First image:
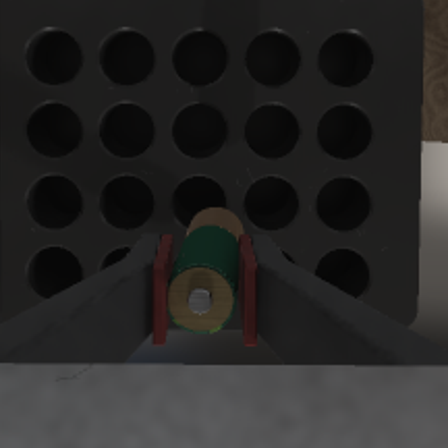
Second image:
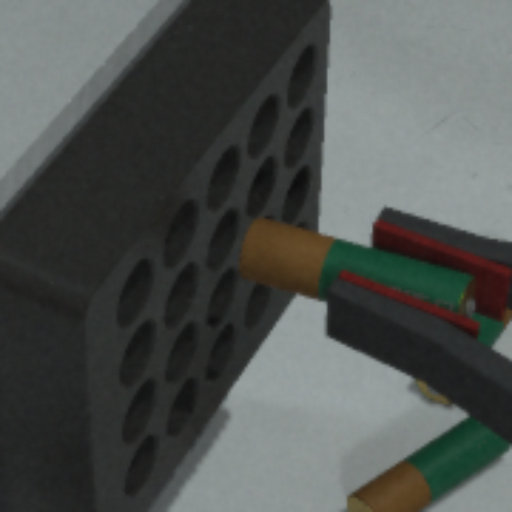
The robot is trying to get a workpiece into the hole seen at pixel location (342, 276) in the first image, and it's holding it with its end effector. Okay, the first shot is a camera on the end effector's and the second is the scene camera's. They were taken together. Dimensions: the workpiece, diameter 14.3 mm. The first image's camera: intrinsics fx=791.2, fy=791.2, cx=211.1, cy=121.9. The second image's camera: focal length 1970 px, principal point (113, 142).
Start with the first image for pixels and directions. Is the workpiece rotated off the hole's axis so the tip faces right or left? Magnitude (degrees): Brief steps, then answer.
Tip at (216, 234)
50 mm back along its center line: (200, 299)
If it were straight, that would be at (217, 285)
The difference has a component of 17.6 px left
At about 5.12 px/mm, that's 17.6 / 5.12 = 3.4 mm
Its rear end leans asin(3.4 / 50) = 4° that way, so its tip points right
Answer: 4° right

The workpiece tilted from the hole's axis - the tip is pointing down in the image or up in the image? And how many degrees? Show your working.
Tip at (216, 234)
50 mm back along its center line: (200, 299)
If it were straight, that would be at (217, 285)
The difference has a component of 14.9 px down in the image
At about 5.05 px/mm, that's 14.9 / 5.05 = 3.0 mm
Its rear end leans asin(3.0 / 50) = 3° that way, so its tip points up in the image
Answer: 3° up

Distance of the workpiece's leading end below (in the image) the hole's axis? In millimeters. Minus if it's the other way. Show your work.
Tip at (216, 234), hole at (342, 276)
Gap along the axis ≈ 9.3 mm
Pushed straight in, it lands at (215, 227)
Its miss has a component of 48.9 px up in the image
Scale that way ≈ 3.66 px/mm
Offset = 48.9 / 3.66 = 13.4 mm
Answer: -13.4

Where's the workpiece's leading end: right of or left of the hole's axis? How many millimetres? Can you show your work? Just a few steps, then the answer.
Tip at (216, 234), hole at (342, 276)
Gap along the axis ≈ 9.3 mm
Pushed straight in, it lands at (215, 227)
Its miss has a component of 127.0 px left
Scale that way ≈ 3.7 px/mm
Offset = 127.0 / 3.7 = 34.3 mm
Answer: 34.3 mm left
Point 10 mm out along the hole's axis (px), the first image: (349, 285)
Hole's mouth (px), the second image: (136, 292)
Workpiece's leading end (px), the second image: (250, 247)
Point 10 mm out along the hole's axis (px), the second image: (178, 309)
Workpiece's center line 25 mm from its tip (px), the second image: (356, 277)
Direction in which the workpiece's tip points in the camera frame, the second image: [-0.89, -0.24, 0.38]
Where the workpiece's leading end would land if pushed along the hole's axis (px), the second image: (213, 233)
